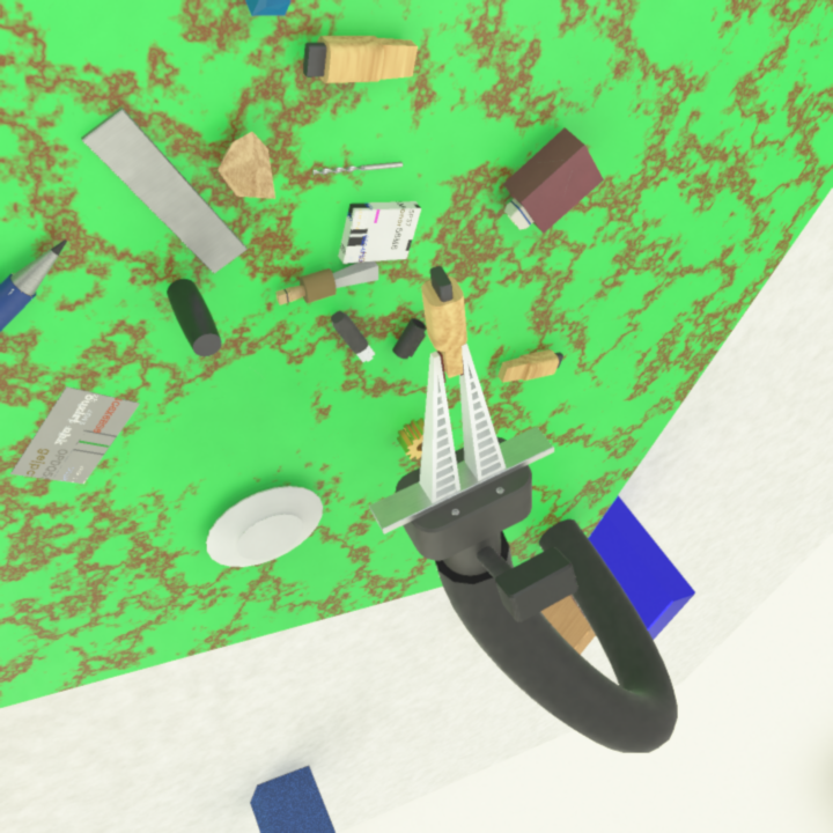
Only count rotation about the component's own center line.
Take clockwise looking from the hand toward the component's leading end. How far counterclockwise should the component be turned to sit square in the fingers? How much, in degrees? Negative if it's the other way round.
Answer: -8
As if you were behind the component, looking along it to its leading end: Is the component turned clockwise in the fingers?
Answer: No
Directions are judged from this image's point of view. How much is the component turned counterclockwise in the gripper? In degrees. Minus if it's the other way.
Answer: -8
